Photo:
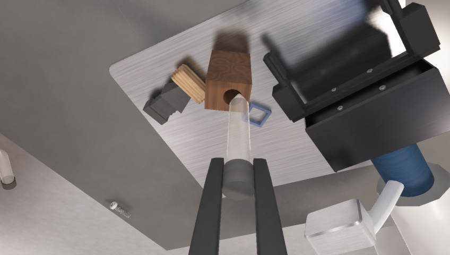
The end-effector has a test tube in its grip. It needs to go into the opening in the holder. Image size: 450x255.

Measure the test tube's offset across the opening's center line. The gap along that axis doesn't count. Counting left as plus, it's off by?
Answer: -5 mm

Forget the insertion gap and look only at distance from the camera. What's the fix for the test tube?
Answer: Move it away from the camera.

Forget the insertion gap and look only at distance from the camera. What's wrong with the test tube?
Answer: Too close to the camera.
